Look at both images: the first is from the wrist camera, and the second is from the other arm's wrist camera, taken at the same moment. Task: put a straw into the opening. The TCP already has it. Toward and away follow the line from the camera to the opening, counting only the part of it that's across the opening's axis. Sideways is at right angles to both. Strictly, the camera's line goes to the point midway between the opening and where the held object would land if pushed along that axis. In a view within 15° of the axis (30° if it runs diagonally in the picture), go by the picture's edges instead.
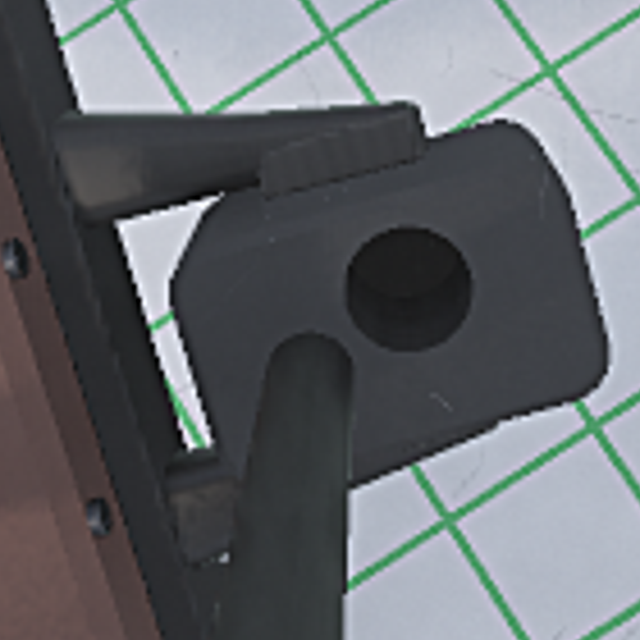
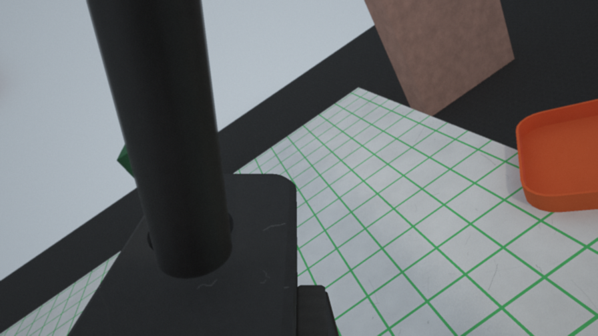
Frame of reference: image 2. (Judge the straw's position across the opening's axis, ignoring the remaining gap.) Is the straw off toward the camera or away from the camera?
toward the camera
